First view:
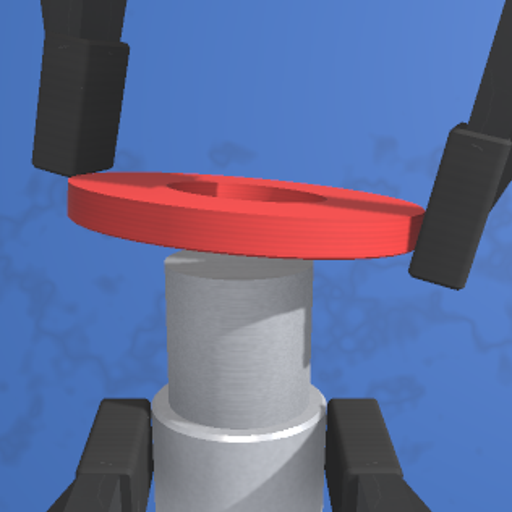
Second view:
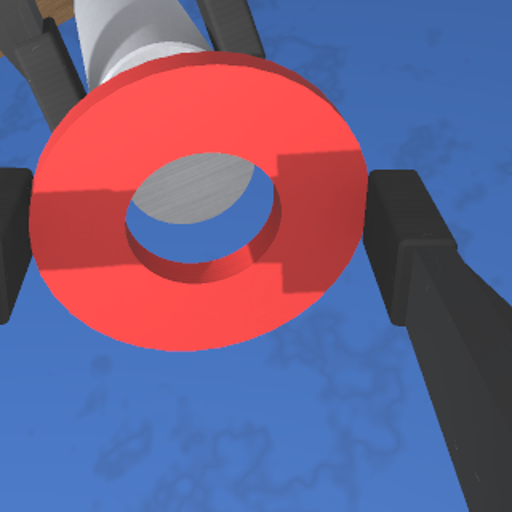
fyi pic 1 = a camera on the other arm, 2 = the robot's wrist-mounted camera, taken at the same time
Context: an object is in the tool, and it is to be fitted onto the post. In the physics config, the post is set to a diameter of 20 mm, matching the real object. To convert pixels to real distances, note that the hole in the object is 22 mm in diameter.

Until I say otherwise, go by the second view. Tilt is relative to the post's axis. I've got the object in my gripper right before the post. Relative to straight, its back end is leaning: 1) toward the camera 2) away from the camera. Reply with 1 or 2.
2
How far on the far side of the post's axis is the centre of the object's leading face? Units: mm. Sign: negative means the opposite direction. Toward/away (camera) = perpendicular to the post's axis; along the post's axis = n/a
4.0
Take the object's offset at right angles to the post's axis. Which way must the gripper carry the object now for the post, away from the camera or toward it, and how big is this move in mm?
Toward the camera, 4.0 mm.
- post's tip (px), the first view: (239, 260)
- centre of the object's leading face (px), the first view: (244, 225)
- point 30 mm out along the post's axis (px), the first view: (239, 22)
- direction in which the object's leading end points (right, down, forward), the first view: [-0.08, 0.96, 0.25]
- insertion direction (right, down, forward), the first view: [0.00, 0.95, 0.31]
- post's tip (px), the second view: (189, 164)
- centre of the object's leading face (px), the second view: (199, 201)
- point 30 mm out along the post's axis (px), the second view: (241, 287)
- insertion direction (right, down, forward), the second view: [-0.21, -0.34, 0.92]
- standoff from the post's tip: 4.0 mm
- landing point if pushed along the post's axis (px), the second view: (194, 188)
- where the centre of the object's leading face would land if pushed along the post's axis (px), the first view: (244, 253)
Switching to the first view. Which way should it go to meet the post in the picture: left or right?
Left
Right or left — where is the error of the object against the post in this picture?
Right
